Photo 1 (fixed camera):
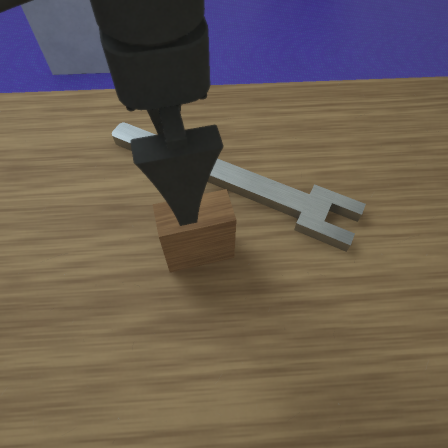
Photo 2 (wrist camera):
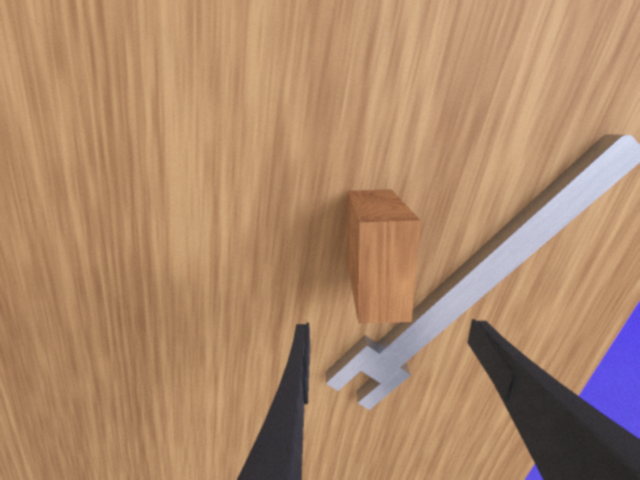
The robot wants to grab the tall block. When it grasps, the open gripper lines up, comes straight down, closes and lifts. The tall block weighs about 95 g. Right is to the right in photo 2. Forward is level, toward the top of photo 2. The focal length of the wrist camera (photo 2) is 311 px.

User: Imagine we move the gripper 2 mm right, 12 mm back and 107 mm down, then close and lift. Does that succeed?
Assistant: Yes.
